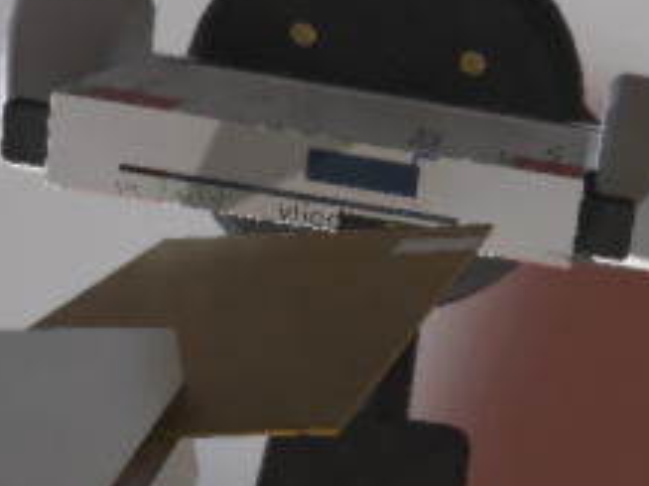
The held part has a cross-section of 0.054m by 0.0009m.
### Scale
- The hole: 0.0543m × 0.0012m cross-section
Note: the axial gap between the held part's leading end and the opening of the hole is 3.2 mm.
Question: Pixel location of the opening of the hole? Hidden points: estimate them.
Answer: (290, 194)
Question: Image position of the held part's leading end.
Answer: (327, 233)
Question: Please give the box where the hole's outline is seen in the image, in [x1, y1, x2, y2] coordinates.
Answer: [125, 164, 452, 224]
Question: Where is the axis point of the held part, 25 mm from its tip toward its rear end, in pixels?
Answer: (277, 277)
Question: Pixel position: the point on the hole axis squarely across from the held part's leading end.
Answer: (285, 198)
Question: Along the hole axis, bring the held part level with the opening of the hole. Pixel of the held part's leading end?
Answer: (331, 229)
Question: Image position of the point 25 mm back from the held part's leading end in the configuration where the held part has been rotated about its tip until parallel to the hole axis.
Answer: (296, 272)
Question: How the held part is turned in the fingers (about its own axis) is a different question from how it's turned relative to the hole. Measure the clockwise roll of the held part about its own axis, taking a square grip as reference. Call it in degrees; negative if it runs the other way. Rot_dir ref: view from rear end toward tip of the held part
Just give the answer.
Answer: +1
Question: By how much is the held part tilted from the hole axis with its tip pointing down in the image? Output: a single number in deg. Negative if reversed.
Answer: -2
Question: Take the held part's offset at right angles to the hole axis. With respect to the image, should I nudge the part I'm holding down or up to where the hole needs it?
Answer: up
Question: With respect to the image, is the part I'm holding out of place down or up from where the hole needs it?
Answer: down
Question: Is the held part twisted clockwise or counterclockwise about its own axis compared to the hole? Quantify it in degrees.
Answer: 14° counterclockwise
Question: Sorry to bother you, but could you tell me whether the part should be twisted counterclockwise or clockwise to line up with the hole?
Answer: Clockwise
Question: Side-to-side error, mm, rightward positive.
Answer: 6.3 mm
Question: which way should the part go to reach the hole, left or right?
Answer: left
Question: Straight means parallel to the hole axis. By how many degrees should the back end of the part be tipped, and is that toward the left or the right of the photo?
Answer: 6°, toward the right.
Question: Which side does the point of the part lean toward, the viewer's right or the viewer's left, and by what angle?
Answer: The viewer's right, 6°
